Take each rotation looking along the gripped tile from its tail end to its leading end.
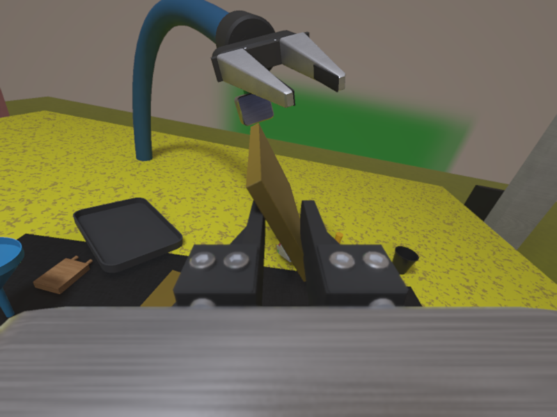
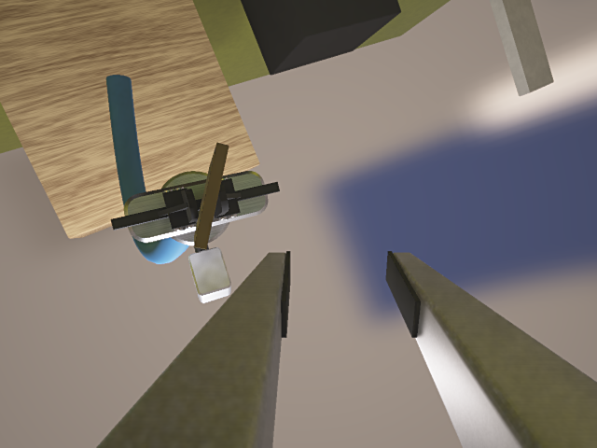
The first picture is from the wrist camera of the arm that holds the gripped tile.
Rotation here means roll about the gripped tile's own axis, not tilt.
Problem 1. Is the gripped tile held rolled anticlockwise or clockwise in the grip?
anticlockwise

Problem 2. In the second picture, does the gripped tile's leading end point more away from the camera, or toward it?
toward
